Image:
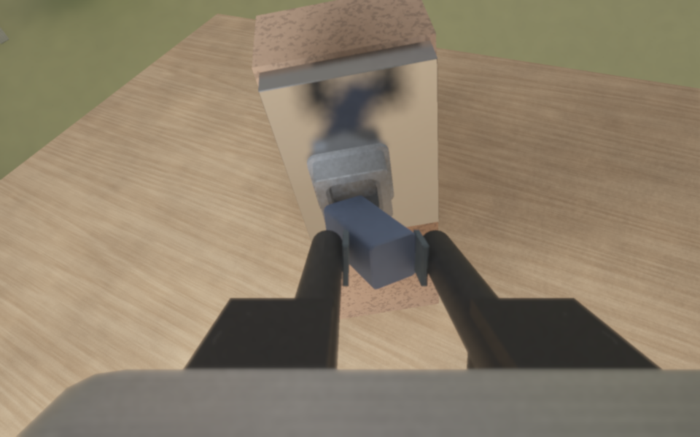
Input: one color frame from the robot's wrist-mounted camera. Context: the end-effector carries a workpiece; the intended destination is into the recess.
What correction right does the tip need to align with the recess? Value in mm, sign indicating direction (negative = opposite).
4.8
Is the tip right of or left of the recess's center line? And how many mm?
left, 4.8 mm
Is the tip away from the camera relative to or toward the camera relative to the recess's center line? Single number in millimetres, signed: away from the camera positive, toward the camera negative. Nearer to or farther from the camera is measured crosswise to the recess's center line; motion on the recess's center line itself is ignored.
2.2
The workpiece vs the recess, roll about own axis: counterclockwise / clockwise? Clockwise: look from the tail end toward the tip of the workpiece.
clockwise
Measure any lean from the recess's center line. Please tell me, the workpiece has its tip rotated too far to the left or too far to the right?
Too far to the left.
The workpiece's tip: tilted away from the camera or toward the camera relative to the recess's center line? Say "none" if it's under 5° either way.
away
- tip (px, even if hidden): x=345, y=219
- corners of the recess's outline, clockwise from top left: x=328, y=188, x=375, y=180, x=380, y=212, x=336, y=219
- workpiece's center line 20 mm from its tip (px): x=371, y=241
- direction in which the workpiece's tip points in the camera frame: [-0.46, -0.38, 0.80]
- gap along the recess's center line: 6.9 mm
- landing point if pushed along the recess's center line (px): x=343, y=206
